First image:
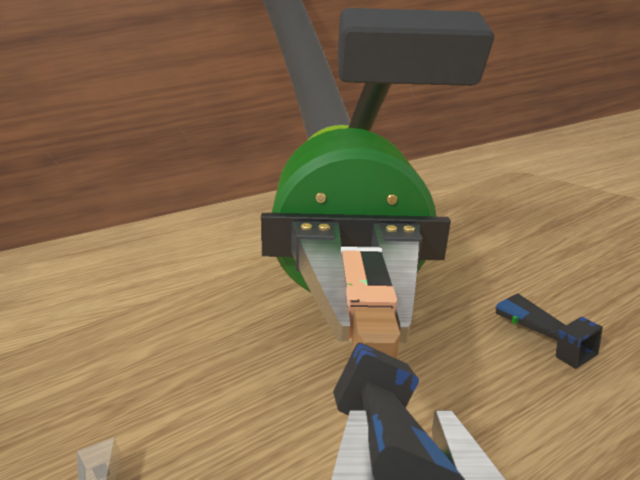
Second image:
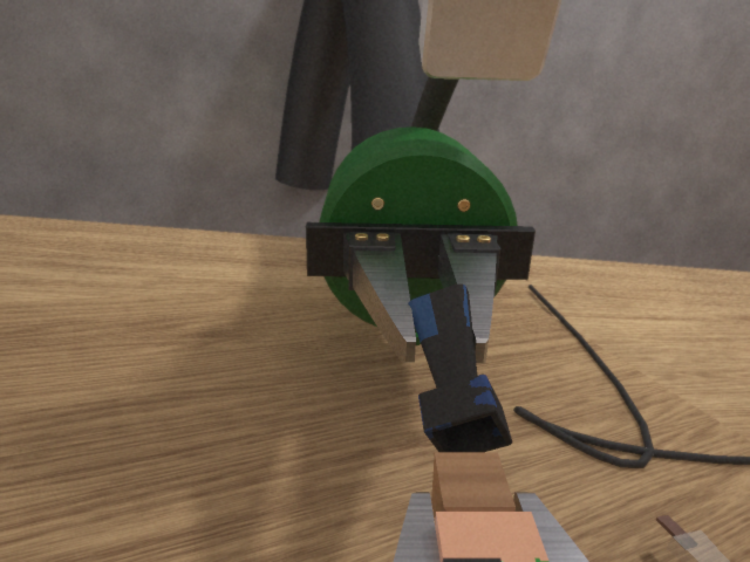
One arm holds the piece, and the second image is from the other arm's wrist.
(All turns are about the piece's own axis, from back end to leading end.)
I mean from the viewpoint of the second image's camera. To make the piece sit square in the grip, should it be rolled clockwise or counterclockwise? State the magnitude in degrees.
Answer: 26° clockwise
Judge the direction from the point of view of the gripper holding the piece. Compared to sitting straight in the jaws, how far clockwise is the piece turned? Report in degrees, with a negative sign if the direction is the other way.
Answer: 26
